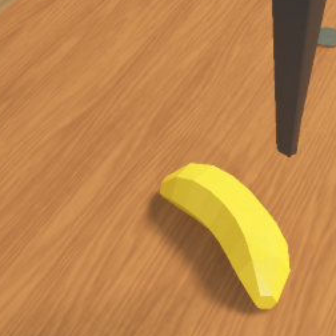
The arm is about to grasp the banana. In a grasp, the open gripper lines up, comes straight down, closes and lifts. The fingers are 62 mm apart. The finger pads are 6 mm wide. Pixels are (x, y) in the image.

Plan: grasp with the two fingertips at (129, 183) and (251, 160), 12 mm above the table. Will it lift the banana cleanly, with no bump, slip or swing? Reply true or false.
false
